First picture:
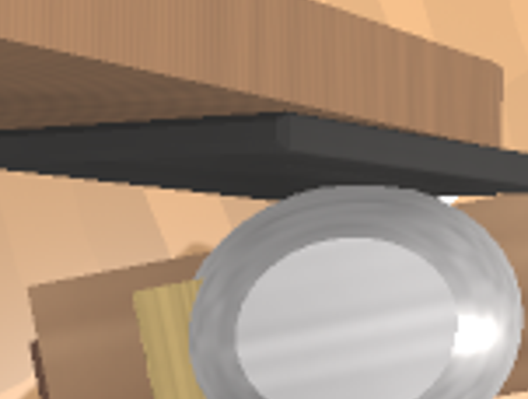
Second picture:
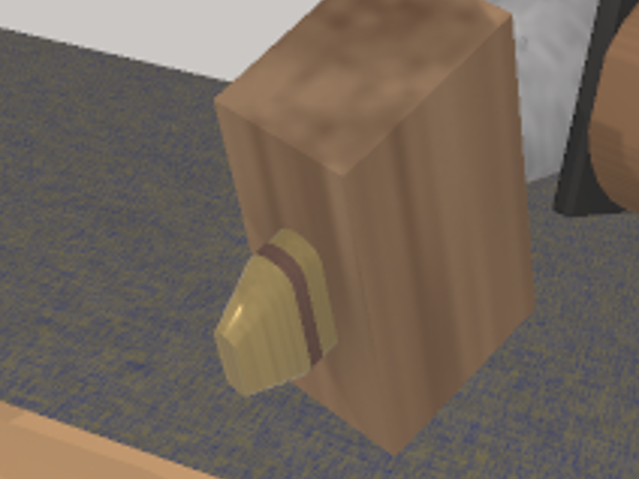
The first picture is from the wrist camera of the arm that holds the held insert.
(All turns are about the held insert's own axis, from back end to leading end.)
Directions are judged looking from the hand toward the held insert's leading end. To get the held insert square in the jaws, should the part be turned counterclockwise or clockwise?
Clockwise
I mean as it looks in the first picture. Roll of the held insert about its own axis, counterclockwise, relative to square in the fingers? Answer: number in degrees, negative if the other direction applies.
13
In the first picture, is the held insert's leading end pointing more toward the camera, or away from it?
Away
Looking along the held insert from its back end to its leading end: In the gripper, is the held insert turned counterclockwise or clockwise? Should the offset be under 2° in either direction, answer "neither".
Counterclockwise
